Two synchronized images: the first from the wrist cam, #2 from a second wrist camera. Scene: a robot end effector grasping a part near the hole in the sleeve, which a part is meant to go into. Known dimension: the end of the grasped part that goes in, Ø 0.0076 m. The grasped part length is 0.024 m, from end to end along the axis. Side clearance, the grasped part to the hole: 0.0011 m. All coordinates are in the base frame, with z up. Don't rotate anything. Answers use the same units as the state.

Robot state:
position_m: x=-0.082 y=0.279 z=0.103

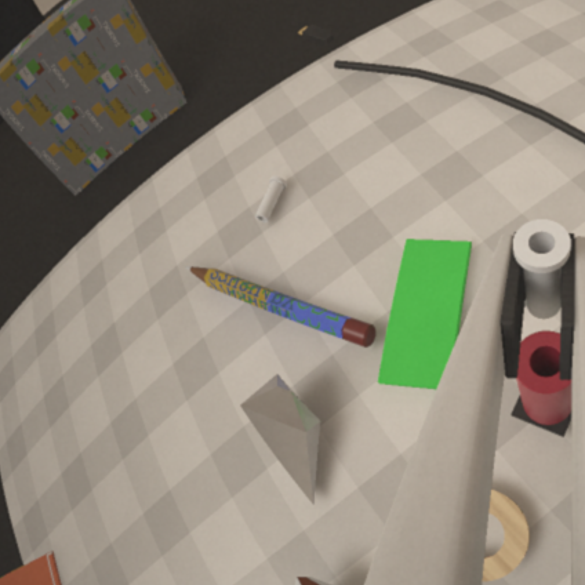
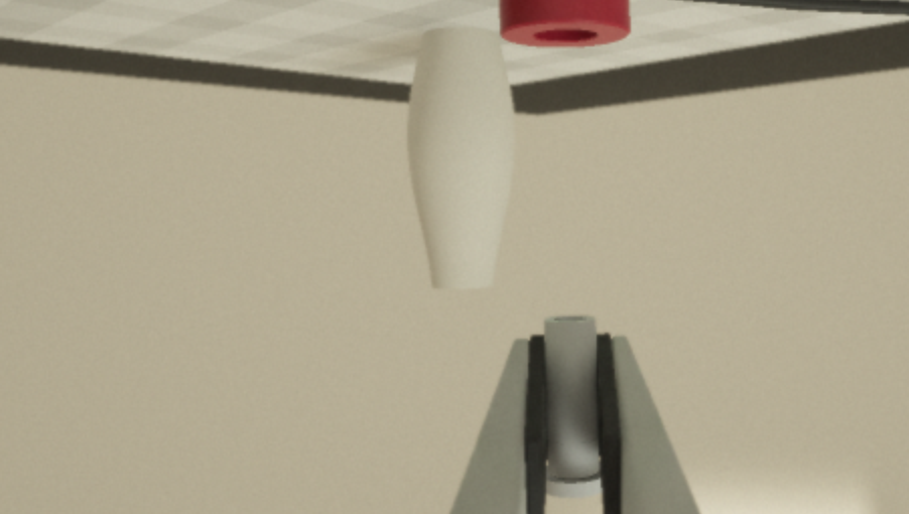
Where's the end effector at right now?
x=-0.082 y=0.279 z=0.103
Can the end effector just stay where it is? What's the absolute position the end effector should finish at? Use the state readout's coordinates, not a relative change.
x=-0.082 y=0.279 z=0.103
